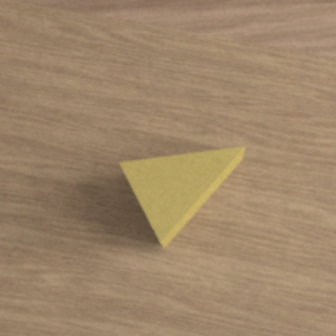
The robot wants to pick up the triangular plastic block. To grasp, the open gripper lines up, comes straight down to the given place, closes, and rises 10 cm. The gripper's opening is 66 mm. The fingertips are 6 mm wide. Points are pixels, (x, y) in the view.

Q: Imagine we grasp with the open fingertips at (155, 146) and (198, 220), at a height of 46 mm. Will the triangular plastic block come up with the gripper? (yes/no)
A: no
